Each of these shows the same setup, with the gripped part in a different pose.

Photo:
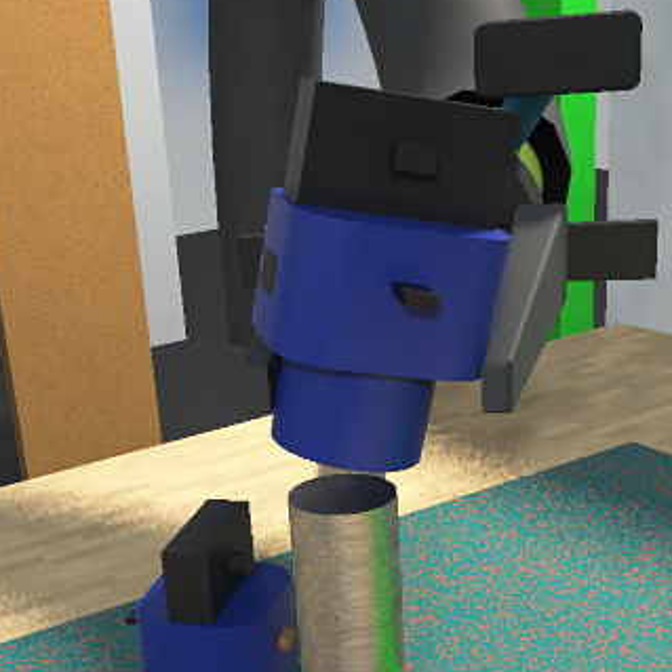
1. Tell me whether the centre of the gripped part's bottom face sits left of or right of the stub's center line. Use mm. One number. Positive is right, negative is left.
1
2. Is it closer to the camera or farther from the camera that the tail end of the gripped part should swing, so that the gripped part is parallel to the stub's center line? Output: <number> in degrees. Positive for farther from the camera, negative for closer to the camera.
-2

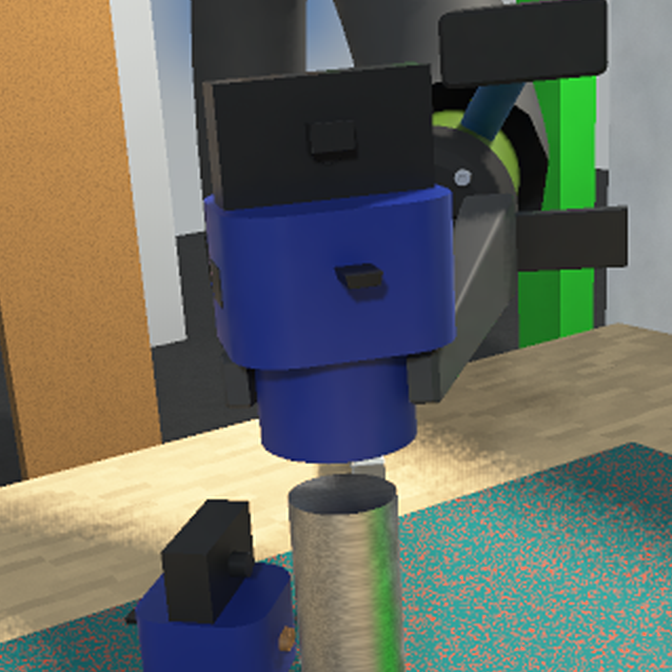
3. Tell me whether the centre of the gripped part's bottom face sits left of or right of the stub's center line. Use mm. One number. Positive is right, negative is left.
0
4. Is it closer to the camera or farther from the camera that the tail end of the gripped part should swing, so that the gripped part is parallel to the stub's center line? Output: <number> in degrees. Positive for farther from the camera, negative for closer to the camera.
0

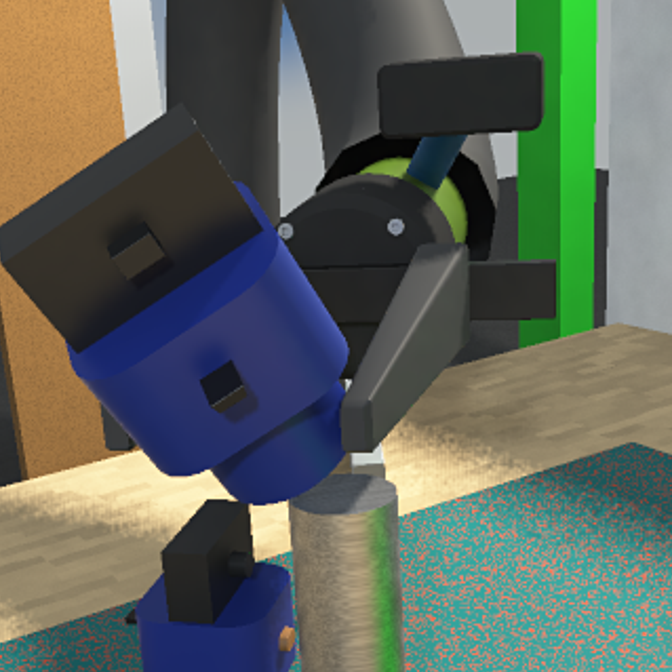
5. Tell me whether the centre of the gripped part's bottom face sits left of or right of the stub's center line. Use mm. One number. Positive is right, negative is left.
-11
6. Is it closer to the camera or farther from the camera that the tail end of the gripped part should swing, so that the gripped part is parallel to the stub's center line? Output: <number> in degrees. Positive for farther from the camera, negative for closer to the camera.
24

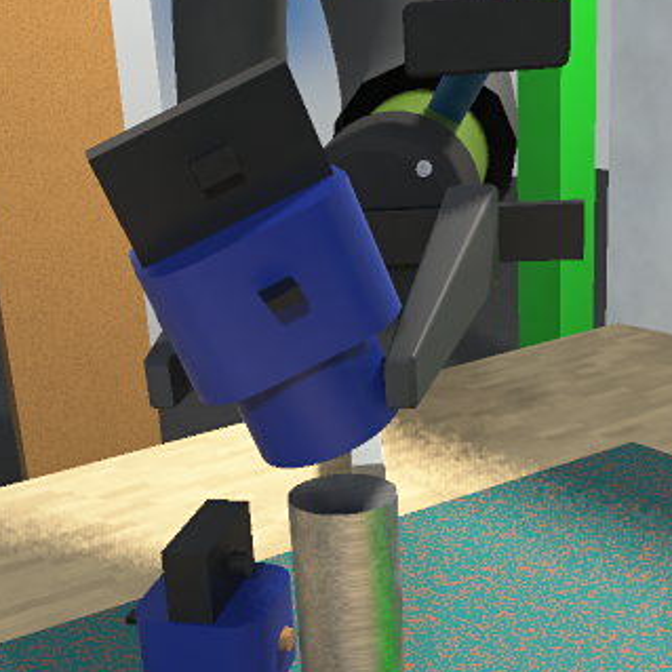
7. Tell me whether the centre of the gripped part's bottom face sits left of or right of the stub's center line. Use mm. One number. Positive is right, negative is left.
-2
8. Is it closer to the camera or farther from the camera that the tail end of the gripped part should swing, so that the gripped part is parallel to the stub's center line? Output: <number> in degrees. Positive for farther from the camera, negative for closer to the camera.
6

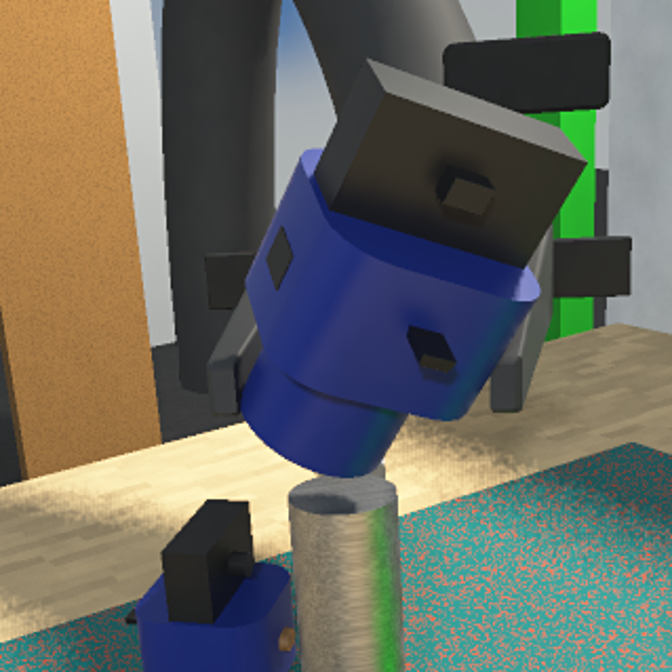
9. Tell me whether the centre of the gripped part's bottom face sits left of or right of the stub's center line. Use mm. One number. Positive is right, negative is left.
-6
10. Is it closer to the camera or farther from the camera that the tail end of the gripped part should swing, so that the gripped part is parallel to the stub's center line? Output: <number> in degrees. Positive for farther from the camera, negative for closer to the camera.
16

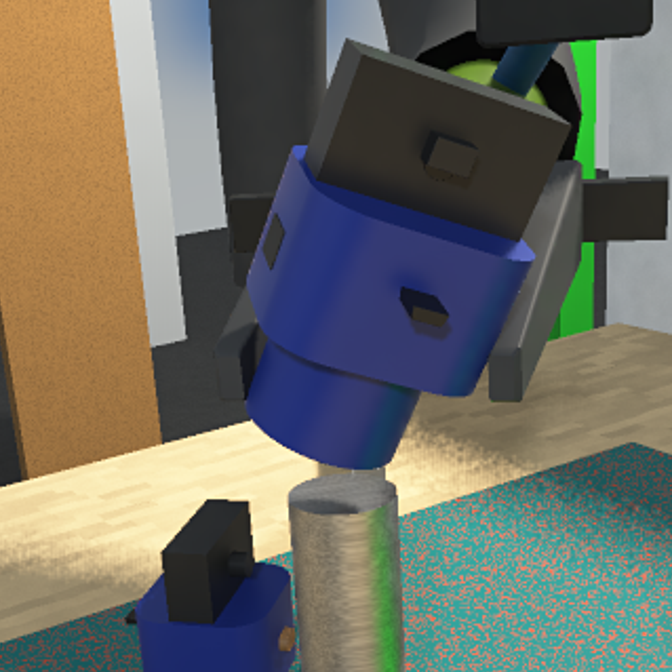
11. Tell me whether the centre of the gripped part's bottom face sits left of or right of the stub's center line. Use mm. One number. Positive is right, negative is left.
-4
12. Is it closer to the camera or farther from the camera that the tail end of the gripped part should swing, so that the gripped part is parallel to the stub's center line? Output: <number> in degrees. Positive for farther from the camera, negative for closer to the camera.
7

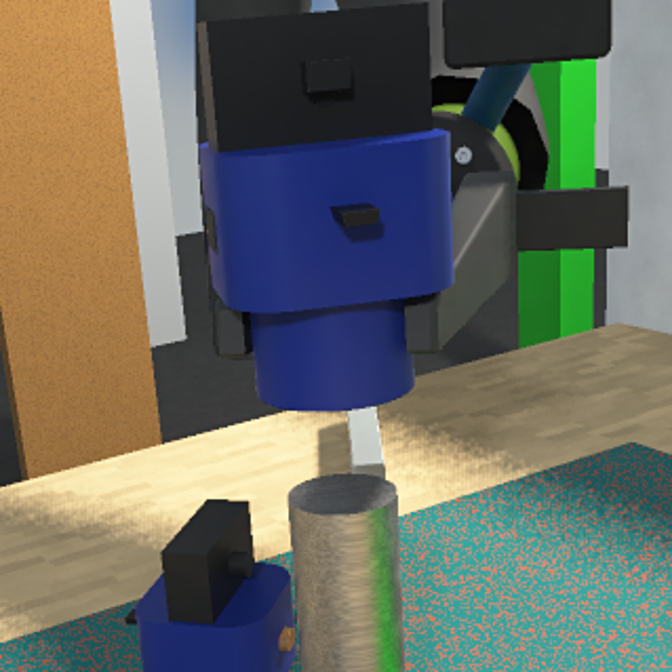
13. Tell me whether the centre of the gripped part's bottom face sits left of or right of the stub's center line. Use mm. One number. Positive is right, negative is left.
0
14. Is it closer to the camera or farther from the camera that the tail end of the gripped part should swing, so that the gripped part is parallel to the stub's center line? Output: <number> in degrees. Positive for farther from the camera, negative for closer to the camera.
0

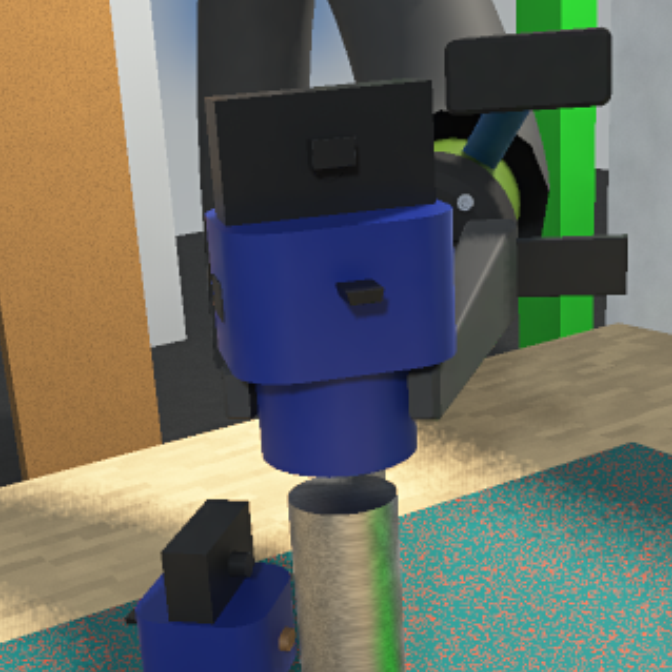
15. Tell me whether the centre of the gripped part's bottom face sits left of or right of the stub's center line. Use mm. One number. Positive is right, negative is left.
0
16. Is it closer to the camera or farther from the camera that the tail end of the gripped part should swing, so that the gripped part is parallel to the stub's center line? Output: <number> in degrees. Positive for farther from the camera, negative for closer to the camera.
0
